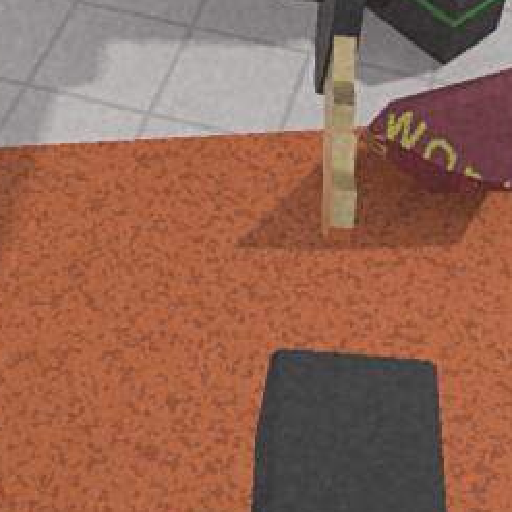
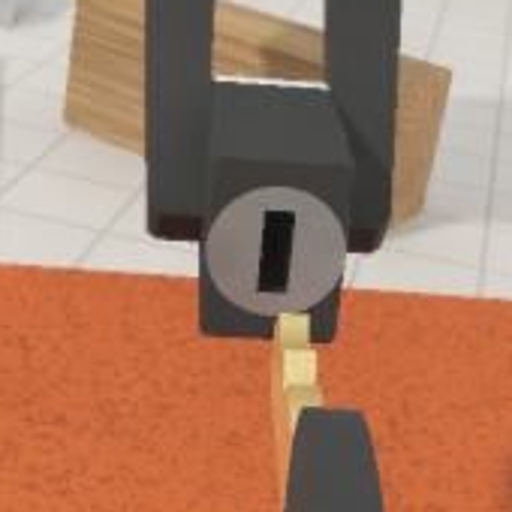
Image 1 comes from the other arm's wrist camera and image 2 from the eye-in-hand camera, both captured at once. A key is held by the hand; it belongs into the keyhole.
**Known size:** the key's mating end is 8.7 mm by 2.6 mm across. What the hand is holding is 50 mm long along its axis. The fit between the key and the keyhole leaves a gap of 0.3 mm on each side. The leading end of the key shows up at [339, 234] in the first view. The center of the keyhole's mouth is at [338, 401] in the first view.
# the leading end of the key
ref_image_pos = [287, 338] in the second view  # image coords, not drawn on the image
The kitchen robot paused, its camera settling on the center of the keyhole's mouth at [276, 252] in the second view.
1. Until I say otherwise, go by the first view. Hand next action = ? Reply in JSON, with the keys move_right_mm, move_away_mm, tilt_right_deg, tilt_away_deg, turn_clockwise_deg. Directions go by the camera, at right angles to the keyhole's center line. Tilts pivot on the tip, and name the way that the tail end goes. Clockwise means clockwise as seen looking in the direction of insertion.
{"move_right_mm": 0.0, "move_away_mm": 0.0, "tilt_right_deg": 0, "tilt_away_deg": 0, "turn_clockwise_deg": 0}
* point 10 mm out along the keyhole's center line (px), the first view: [338, 311]
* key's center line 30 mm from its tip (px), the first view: [339, 38]
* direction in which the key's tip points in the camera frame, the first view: [-0.04, 0.84, -0.54]
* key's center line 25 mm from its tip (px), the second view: [308, 494]
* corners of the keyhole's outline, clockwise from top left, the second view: [264, 209], [296, 211], [287, 293], [256, 291]
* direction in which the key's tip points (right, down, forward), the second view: [-0.01, -0.35, 0.94]
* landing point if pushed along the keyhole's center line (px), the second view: [276, 252]
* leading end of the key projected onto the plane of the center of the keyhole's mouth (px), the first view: [338, 401]
